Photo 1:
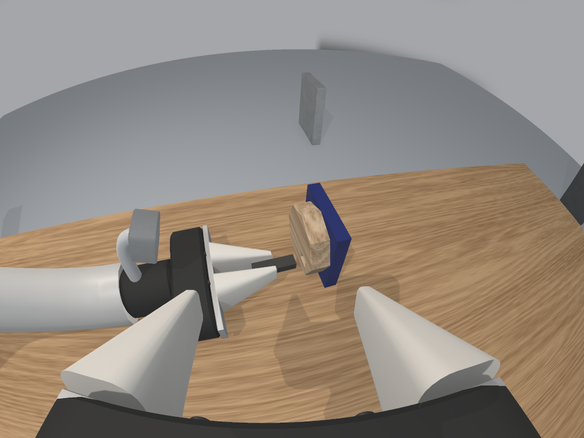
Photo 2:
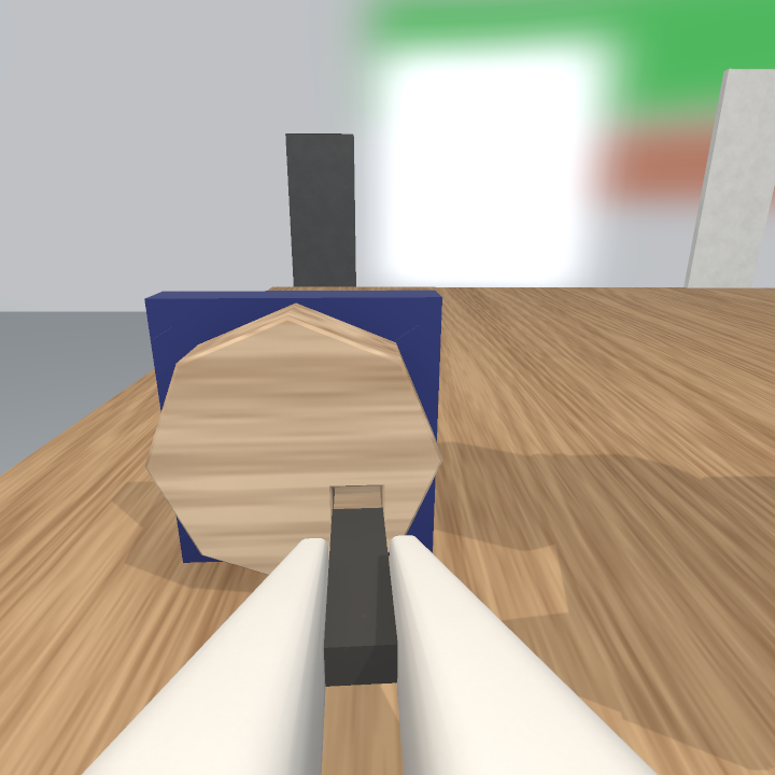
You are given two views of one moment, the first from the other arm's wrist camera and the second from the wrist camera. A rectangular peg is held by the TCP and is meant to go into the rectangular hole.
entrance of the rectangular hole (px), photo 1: (302, 259)
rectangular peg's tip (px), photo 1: (294, 261)
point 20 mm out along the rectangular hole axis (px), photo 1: (285, 263)
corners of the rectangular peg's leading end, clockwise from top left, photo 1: (292, 254), (296, 263), (296, 268), (292, 258)
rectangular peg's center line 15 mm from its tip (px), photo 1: (280, 264)
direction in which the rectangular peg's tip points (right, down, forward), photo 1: [0.95, -0.19, 0.23]
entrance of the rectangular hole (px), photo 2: (357, 503)
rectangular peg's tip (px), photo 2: (357, 523)
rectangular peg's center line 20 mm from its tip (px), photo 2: (359, 573)
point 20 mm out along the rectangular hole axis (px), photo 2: (358, 546)
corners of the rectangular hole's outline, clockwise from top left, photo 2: (331, 488), (382, 486), (382, 517), (332, 519)
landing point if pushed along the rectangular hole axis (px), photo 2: (357, 503)
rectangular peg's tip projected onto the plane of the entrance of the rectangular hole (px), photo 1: (302, 259)
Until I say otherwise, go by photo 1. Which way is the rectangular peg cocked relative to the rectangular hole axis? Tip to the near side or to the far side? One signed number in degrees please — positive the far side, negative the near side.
0
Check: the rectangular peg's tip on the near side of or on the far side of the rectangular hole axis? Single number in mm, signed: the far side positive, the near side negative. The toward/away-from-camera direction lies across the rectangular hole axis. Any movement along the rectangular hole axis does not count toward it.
0
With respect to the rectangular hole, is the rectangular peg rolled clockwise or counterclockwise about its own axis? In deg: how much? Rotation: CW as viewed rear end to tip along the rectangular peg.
0°
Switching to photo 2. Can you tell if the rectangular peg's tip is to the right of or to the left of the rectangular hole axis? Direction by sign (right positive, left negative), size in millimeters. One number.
0
